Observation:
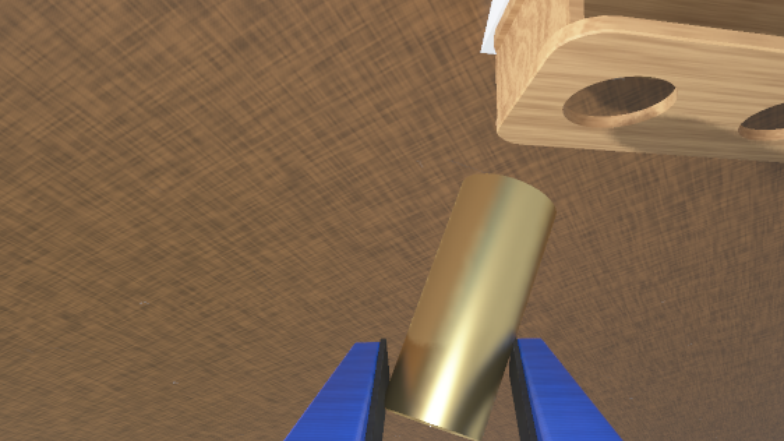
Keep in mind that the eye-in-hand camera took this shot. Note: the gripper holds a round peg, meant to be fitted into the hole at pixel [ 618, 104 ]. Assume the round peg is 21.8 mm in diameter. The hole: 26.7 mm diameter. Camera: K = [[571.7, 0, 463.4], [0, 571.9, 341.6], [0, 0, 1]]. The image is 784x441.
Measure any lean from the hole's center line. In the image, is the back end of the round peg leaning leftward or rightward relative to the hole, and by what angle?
Leftward, 18.3°
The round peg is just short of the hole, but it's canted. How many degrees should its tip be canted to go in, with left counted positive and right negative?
+18.3°
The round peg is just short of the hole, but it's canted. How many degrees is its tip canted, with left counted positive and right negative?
-18.3°
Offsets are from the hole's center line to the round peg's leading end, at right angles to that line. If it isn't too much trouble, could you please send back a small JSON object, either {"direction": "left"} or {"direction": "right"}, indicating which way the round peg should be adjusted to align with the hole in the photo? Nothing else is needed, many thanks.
{"direction": "right"}
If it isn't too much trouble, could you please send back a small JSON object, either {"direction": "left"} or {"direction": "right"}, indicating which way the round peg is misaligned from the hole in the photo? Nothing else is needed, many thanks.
{"direction": "left"}
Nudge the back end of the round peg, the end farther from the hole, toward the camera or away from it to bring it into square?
Away from it
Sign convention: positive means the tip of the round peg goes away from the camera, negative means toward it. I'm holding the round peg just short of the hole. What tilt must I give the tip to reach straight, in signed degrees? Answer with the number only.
-12.1
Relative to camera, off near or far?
Near
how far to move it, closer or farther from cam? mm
farther, 15.3 mm
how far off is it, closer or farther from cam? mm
closer, 15.3 mm
